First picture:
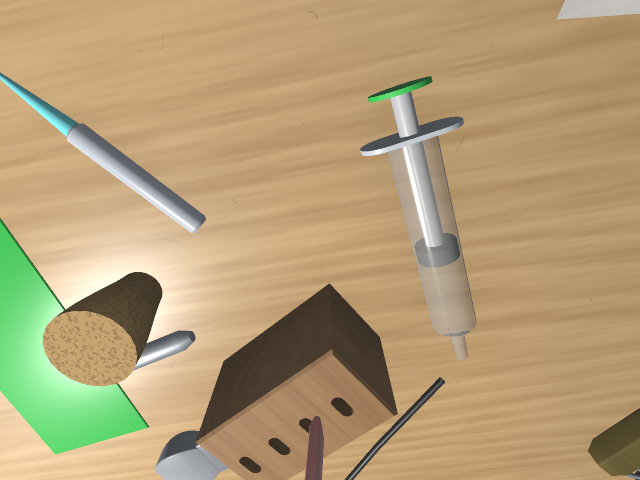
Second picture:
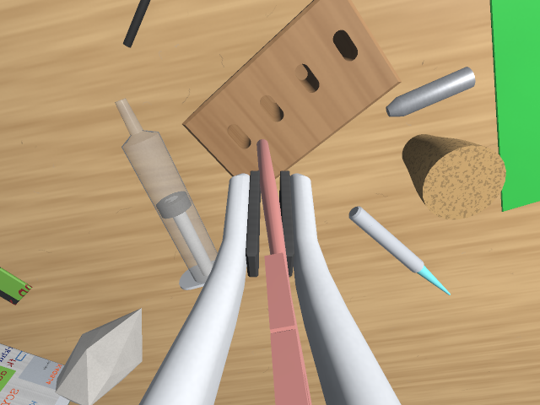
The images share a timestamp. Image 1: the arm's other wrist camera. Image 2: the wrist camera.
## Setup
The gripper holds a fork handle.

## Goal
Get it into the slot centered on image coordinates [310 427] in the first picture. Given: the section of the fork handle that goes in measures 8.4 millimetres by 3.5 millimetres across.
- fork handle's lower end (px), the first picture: (317, 421)
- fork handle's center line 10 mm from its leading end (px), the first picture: (315, 450)
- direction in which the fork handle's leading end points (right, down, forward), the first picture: [0.06, -0.39, 0.92]
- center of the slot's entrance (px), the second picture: (271, 108)
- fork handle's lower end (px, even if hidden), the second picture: (263, 148)
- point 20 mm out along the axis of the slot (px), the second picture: (272, 123)
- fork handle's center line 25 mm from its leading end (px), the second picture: (267, 178)
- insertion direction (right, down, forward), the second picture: [0.00, -0.45, 0.89]
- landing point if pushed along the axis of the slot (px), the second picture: (263, 141)
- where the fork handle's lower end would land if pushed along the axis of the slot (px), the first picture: (317, 402)
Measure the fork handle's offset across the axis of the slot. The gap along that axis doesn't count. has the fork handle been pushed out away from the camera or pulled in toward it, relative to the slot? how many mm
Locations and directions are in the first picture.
pulled in toward the camera, 11 mm
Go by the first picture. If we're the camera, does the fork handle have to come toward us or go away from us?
away from us
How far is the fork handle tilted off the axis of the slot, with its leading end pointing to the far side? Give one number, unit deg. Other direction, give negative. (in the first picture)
-1
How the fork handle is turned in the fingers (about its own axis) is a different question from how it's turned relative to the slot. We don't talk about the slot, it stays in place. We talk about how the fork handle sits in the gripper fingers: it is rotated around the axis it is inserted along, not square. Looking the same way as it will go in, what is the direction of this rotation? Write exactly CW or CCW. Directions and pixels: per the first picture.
CCW
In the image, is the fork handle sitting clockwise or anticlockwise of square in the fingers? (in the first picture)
anticlockwise
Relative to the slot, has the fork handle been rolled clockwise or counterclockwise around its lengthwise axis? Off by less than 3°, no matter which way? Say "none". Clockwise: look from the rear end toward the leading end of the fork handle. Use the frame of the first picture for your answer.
clockwise
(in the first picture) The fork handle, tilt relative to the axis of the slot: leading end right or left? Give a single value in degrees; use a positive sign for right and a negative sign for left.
3
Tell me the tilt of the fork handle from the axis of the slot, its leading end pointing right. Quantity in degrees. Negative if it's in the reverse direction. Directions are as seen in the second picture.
-3
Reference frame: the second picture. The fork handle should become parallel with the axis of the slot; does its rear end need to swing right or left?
left
